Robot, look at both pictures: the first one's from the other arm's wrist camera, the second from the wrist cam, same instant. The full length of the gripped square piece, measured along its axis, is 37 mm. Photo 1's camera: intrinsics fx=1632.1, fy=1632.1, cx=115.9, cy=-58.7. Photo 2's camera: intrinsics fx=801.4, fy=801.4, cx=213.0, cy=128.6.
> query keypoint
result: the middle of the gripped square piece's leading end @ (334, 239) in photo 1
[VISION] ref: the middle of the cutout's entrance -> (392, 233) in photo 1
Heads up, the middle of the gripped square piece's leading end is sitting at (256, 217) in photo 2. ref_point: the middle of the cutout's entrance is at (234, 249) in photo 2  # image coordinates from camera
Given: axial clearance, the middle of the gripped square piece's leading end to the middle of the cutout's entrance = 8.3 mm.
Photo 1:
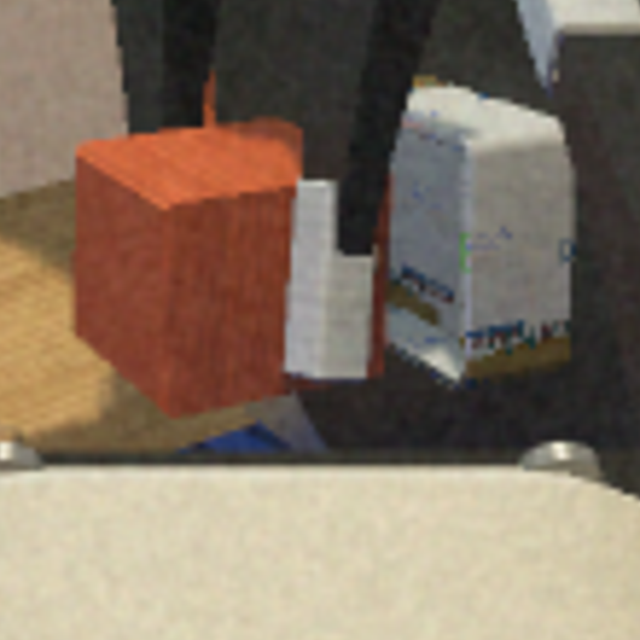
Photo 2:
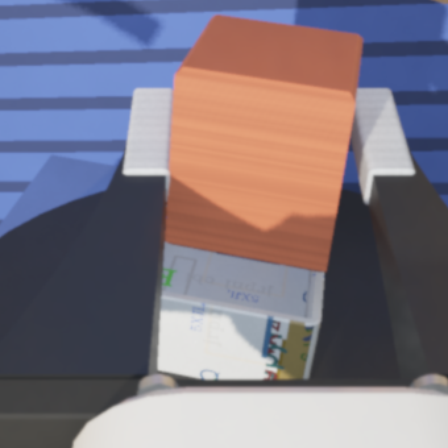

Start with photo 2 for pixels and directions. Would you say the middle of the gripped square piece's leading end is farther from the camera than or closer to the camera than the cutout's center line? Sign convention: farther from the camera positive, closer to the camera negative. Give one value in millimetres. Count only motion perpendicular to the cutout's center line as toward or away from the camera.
+0.6
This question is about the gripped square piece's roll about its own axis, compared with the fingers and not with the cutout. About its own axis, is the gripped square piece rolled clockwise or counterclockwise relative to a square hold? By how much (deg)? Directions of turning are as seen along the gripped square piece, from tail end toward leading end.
Clockwise, 12 degrees
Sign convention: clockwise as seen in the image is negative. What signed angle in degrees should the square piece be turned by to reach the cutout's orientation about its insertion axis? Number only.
2
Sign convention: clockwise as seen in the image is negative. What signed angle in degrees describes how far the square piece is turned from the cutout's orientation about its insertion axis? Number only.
-2
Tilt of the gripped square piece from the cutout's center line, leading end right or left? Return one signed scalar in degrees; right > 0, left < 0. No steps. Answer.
+1
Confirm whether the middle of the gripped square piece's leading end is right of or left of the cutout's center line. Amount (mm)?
Right, 3.6 mm
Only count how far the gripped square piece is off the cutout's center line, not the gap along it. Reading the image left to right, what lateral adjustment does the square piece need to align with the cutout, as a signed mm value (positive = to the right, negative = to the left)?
-3.6 mm
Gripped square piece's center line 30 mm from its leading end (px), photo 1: (160, 268)
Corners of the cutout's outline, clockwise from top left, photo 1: (335, 105), (460, 153), (456, 374), (333, 303)
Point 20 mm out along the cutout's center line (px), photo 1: (280, 252)
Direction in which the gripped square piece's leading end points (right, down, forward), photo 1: [0.90, -0.06, 0.44]
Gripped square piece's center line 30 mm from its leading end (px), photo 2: (272, 85)
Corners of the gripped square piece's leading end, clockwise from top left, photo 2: (203, 172), (330, 194), (319, 272), (172, 244)
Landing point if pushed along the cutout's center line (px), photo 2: (251, 250)
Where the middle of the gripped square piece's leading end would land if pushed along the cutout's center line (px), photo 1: (379, 231)
